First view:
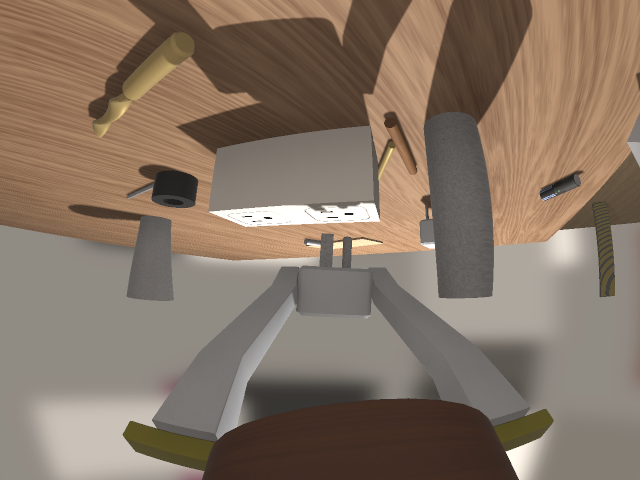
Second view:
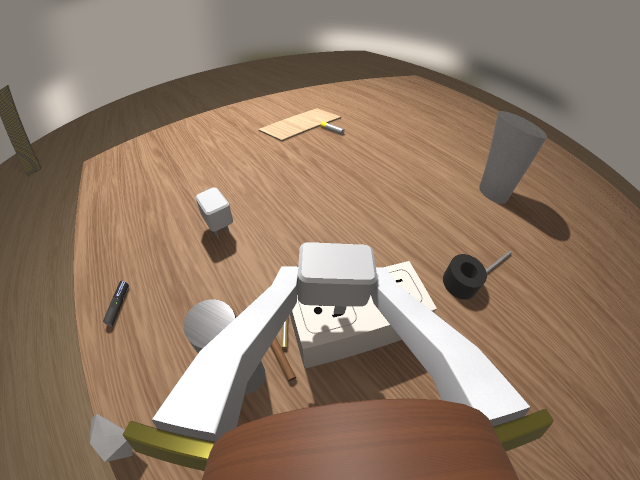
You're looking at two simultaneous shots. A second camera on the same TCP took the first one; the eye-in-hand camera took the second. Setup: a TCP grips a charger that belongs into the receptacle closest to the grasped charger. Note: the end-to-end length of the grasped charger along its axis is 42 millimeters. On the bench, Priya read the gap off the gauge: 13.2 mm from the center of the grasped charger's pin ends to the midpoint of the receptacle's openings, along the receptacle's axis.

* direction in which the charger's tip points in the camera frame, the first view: [0.06, -0.98, 0.18]
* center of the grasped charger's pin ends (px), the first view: [336, 236]
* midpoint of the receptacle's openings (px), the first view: [338, 214]
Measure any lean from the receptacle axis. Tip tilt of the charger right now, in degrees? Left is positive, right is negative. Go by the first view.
-2°
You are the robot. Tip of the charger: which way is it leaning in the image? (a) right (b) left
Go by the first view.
a
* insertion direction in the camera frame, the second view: [-0.03, 0.68, 0.73]
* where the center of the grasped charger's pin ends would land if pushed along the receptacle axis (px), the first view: [337, 212]
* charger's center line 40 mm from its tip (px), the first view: [332, 312]
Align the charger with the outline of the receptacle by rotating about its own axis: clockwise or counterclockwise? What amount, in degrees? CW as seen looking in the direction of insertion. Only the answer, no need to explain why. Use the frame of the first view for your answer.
counterclockwise, 16°
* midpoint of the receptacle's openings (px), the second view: [326, 308]
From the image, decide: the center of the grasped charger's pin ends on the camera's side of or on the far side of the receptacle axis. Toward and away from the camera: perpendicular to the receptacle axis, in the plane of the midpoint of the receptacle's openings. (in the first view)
camera's side
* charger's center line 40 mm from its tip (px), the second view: [337, 262]
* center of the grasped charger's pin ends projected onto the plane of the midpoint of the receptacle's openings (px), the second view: [328, 313]
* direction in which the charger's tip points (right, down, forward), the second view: [-0.06, 0.67, 0.74]
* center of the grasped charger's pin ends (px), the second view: [329, 303]
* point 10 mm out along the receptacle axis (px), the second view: [327, 300]
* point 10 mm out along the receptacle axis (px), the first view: [338, 232]
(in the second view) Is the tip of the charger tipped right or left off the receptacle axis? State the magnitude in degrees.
left, 2°
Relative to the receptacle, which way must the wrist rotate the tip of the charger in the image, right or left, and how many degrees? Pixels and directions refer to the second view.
Right, 2 degrees
